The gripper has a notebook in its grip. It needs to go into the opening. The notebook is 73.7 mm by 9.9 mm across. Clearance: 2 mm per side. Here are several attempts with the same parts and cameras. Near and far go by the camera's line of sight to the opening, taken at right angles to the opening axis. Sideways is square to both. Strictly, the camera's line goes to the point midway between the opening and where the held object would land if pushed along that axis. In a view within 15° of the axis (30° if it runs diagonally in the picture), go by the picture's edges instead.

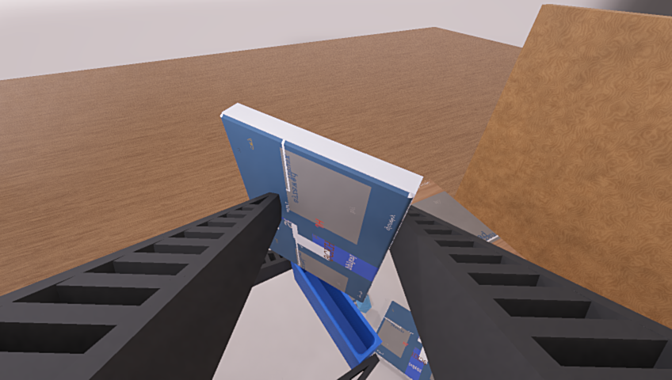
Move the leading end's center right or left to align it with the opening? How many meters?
0.0109 m right
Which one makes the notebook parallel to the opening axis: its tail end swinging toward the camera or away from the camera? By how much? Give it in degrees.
3 deg away
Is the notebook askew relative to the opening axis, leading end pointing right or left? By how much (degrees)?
1 deg left
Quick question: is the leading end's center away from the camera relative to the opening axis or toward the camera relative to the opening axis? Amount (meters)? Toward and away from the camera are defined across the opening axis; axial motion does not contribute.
0.0105 m away

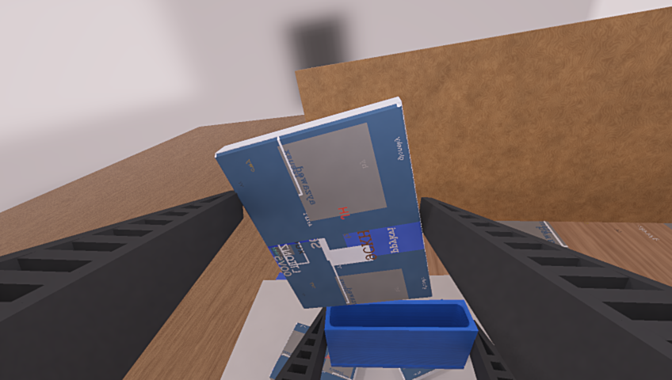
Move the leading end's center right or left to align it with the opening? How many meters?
0.0185 m right
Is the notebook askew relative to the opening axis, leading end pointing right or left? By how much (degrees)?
12 deg right
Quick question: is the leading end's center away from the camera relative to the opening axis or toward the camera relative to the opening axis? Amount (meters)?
0.0017 m away

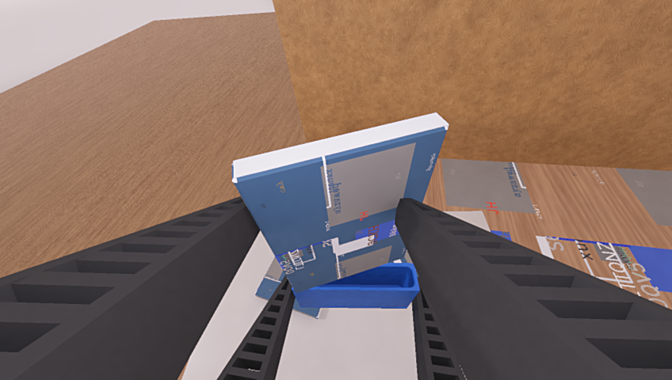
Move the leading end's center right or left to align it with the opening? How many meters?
0.0038 m right
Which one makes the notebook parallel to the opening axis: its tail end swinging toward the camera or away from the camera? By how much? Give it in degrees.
0 deg
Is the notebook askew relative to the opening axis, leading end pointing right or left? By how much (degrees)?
2 deg right
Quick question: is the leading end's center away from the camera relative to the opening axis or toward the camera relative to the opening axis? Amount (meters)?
0.0015 m away

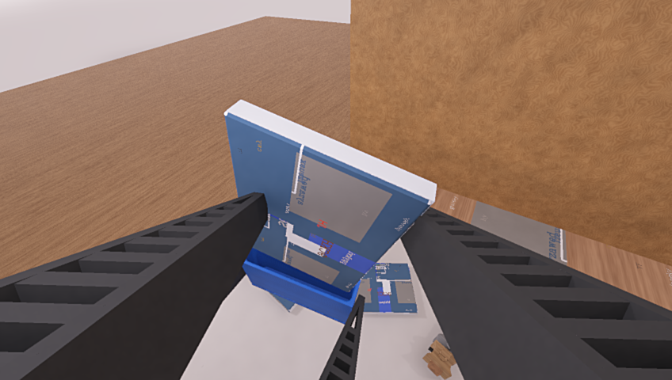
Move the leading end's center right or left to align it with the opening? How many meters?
0.0011 m left
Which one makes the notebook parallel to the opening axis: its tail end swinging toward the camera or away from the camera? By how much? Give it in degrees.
8 deg away
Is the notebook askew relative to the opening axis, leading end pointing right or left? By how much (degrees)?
9 deg left
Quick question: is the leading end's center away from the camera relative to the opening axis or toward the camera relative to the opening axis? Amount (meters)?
0.0014 m away

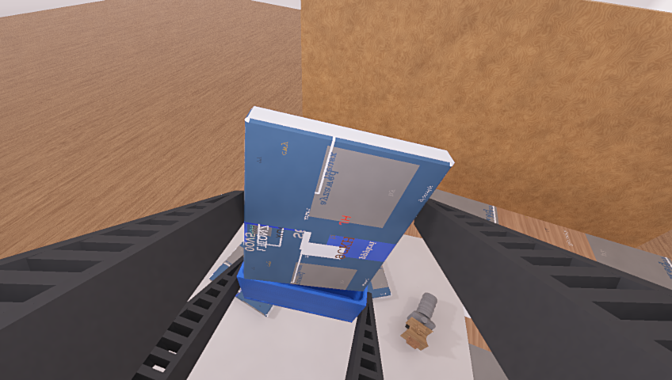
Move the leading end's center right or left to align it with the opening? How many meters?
0.0010 m left
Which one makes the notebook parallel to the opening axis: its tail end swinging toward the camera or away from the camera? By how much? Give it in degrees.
7 deg toward
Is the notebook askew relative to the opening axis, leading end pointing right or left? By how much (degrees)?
4 deg left
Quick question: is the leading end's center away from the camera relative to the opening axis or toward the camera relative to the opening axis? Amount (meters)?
0.0031 m toward

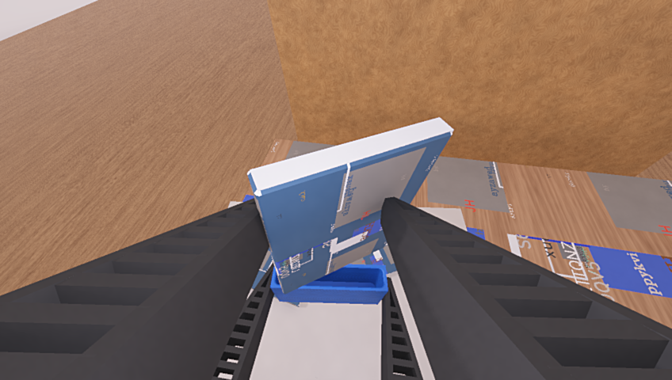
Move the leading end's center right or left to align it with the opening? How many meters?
0.0029 m left
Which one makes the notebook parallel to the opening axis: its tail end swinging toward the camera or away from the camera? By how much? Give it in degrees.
1 deg toward
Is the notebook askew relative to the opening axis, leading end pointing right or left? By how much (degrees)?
3 deg left
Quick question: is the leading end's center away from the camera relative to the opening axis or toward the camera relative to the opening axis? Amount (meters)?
0.0024 m away

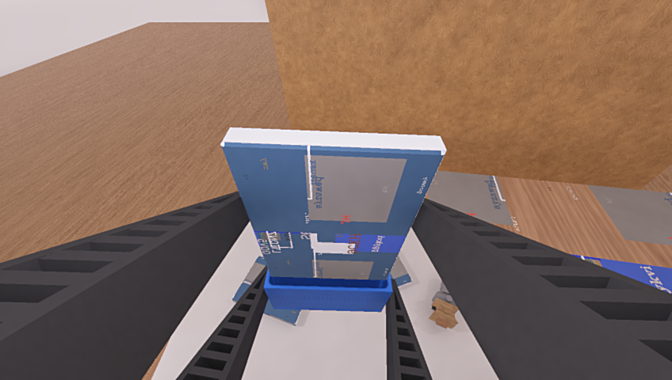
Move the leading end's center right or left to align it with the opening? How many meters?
0.0000 m
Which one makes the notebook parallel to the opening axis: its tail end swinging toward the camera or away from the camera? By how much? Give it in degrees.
0 deg
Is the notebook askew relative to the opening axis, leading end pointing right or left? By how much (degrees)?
0 deg
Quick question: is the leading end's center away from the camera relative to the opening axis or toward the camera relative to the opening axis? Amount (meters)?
0.0000 m

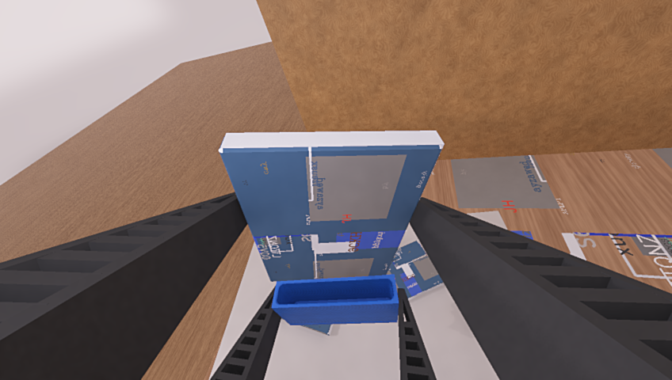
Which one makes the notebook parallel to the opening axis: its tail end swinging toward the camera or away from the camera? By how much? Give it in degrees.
5 deg away
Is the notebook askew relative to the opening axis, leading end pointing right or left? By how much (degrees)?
10 deg left
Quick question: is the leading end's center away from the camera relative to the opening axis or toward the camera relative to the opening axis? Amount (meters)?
0.0070 m away
